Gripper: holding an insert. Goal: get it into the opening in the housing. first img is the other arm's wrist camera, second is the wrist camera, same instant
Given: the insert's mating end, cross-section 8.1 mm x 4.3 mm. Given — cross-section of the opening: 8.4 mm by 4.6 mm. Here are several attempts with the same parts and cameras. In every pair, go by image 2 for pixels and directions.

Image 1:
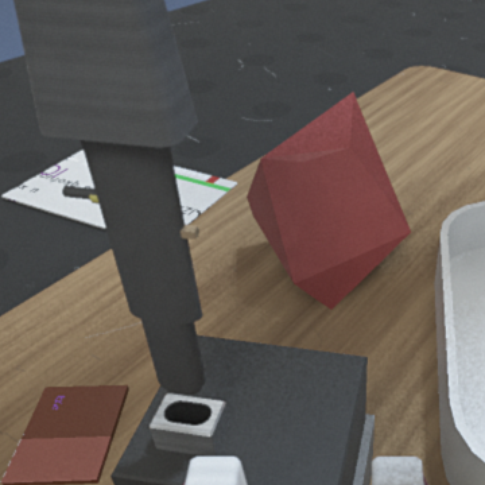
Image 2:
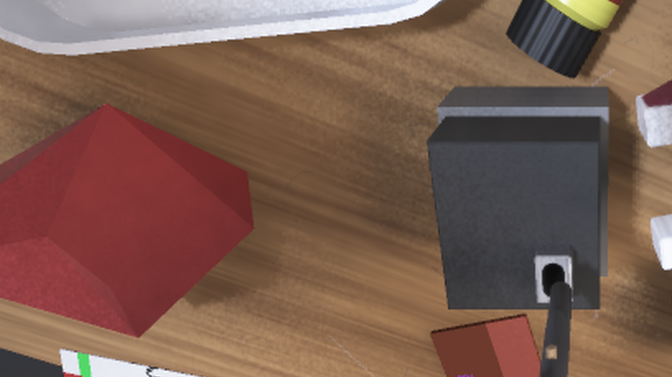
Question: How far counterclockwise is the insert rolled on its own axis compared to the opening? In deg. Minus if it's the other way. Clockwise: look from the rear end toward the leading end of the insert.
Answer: 0.0
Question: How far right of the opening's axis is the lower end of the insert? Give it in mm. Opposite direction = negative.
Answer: 2
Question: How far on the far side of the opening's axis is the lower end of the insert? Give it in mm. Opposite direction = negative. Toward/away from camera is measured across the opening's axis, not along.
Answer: -2
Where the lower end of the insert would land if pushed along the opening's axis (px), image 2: (564,273)
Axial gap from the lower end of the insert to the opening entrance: 10 mm

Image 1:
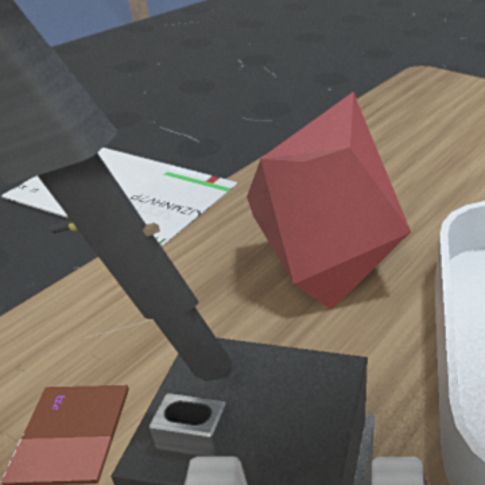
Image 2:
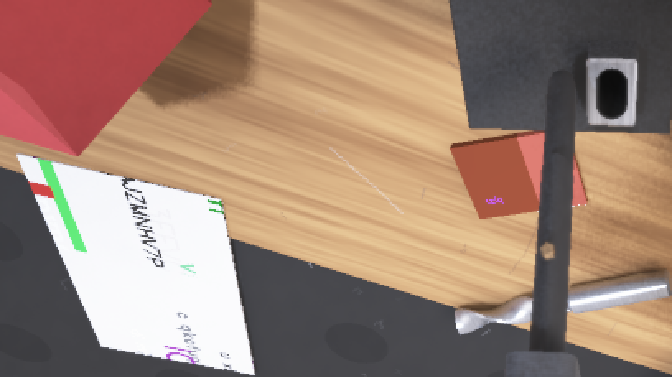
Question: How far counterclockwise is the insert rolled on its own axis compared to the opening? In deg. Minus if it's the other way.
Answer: 0.0
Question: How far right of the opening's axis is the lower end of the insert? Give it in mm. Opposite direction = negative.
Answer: -8
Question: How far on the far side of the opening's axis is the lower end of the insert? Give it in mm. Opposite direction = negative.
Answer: -2
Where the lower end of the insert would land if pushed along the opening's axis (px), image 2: (564,74)
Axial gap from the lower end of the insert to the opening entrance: 3 mm
